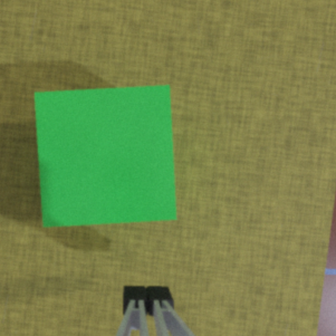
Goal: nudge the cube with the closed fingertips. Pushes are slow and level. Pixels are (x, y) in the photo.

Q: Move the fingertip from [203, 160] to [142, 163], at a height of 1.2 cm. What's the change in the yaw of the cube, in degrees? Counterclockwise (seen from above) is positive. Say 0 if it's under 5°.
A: 0
